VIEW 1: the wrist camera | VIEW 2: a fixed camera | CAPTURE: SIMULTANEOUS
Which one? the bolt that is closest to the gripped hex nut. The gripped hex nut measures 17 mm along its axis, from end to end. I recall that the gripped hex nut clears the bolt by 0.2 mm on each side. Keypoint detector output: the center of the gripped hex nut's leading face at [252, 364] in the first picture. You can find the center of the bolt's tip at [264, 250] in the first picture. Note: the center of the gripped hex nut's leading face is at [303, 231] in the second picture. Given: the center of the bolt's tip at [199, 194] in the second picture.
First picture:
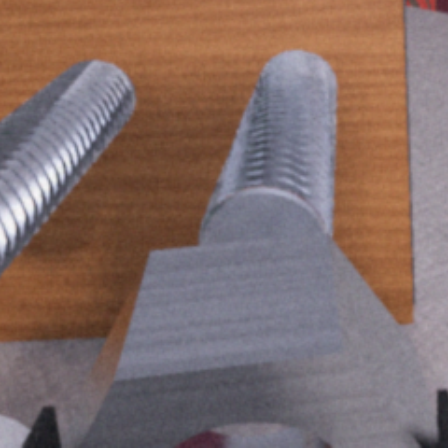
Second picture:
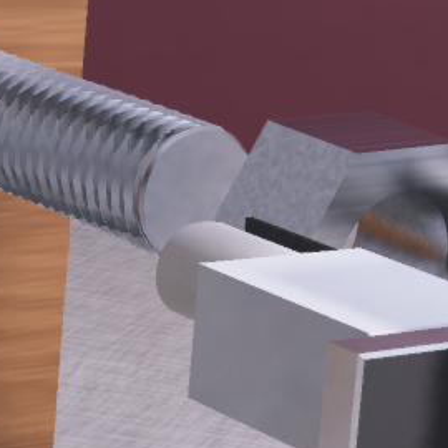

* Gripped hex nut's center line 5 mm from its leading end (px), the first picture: [251, 401]
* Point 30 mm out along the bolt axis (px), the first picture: [229, 422]
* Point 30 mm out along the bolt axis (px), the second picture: [332, 245]
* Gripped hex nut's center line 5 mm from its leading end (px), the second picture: [328, 242]
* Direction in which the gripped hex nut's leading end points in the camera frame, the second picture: [-0.73, -0.24, 0.64]
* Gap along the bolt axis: 22 mm
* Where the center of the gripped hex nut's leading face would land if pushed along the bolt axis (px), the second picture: [206, 194]
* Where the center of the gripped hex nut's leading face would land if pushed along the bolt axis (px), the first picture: [273, 250]

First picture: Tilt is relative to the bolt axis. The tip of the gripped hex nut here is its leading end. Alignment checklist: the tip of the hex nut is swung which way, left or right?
left

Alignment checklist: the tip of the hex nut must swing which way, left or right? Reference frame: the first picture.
right

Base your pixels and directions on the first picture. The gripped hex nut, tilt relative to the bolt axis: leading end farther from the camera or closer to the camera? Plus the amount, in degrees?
2° closer

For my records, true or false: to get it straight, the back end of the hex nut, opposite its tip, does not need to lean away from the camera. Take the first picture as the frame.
True

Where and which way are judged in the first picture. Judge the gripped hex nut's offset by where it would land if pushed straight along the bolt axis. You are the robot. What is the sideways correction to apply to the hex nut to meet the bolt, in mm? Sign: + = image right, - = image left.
-1 mm

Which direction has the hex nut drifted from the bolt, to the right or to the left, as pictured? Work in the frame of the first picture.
It has drifted to the right.

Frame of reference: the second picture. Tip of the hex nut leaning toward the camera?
Yes

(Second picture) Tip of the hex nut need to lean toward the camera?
No
